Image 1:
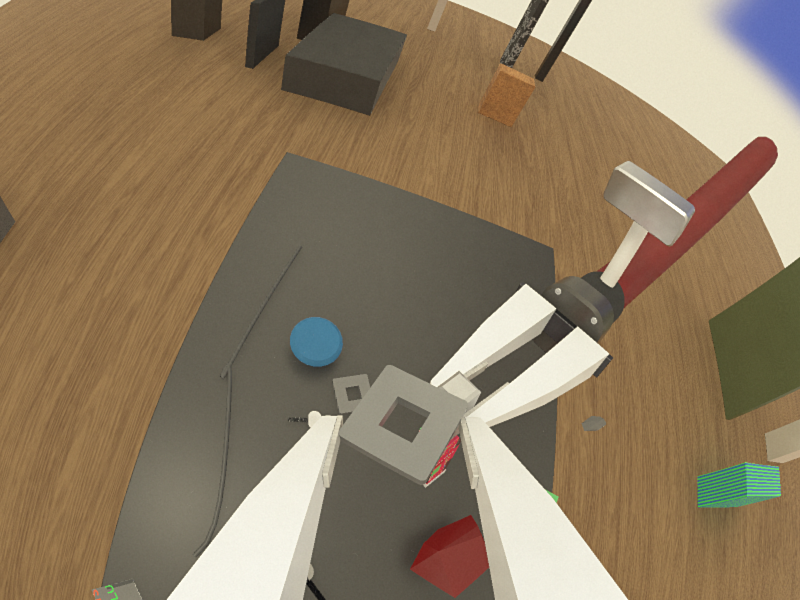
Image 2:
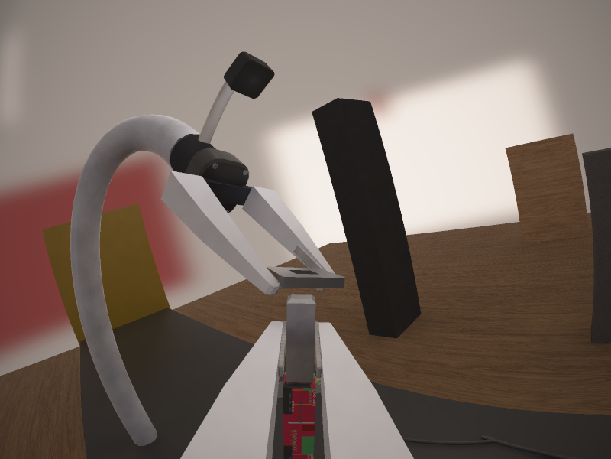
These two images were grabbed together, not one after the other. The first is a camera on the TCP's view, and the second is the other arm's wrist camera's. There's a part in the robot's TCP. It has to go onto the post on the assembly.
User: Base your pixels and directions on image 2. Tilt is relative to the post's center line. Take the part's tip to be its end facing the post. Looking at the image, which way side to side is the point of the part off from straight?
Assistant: Left
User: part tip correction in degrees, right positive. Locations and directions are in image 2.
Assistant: 3
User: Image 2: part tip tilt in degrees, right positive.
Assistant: -3
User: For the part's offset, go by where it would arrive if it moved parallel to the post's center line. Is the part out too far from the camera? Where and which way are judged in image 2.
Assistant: Yes
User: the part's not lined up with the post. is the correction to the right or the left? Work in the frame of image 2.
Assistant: to the left
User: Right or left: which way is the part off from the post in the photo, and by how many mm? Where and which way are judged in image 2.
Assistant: Right, 1 mm
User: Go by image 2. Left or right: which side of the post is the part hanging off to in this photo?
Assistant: right
